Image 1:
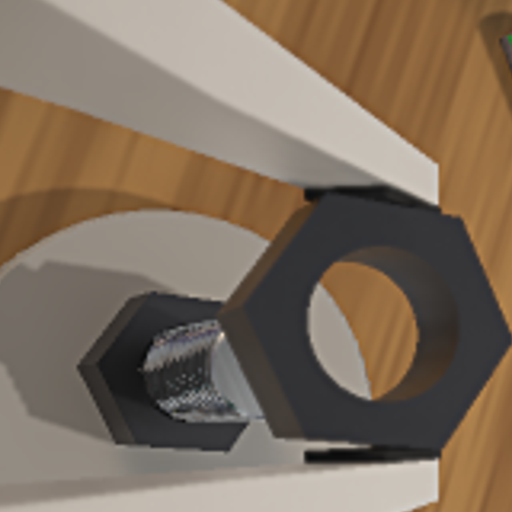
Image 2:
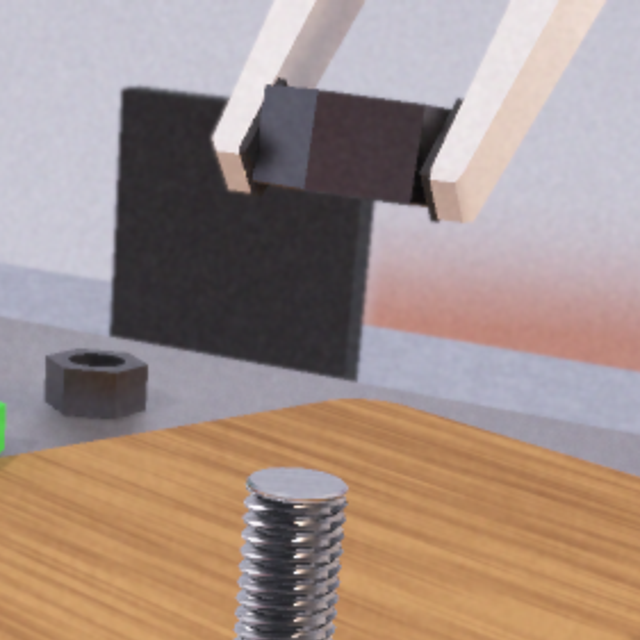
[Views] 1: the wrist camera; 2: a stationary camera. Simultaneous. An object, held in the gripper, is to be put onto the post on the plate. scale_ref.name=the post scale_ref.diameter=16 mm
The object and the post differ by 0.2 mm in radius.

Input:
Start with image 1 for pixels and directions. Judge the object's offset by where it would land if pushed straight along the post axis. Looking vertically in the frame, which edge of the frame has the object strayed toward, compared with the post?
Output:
The top edge
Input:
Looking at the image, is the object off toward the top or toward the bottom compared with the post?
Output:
It's off toward the top of the image.
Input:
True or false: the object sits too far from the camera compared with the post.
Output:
False
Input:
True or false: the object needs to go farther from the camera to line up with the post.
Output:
True
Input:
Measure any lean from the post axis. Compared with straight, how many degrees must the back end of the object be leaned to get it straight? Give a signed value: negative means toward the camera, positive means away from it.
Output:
+7.2°
